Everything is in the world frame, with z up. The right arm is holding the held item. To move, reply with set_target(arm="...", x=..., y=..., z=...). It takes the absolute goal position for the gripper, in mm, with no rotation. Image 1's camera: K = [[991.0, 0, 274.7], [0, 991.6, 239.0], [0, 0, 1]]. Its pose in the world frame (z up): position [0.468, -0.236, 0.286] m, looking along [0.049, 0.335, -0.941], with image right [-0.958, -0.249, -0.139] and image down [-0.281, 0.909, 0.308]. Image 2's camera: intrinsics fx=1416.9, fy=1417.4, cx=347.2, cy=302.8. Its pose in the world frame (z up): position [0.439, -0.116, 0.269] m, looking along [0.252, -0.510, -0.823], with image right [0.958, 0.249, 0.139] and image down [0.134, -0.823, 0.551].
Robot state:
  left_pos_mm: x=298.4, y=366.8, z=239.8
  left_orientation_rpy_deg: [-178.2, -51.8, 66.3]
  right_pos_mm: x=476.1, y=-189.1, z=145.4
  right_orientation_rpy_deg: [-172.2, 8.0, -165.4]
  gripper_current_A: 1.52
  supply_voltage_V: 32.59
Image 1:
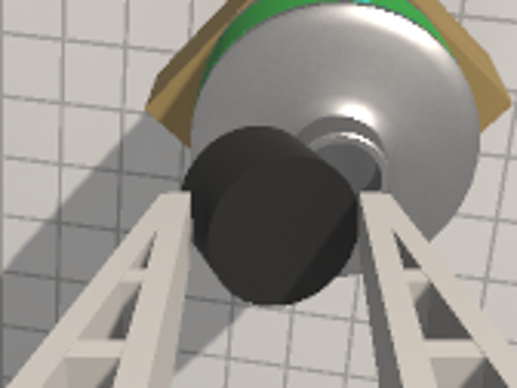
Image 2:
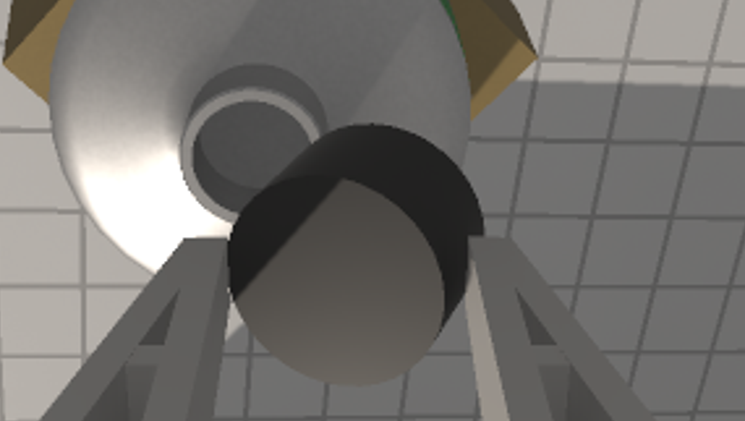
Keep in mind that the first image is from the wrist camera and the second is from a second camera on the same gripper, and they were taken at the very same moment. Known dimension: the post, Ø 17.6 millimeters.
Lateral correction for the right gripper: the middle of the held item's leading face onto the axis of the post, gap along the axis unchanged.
set_target(arm="right", x=461.1, y=-190.1, z=142.9)

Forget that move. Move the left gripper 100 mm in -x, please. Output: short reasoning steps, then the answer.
Now at x=298.4, y=366.8, z=239.8
Move by x=-100.0, y=0.0, z=0.0
x: 298.4 - 100.0 = 198.4
y: 366.8 + 0.0 = 366.8
z: 239.8 + 0.0 = 239.8
So: set_target(arm="left", x=198.4, y=366.8, z=239.8)
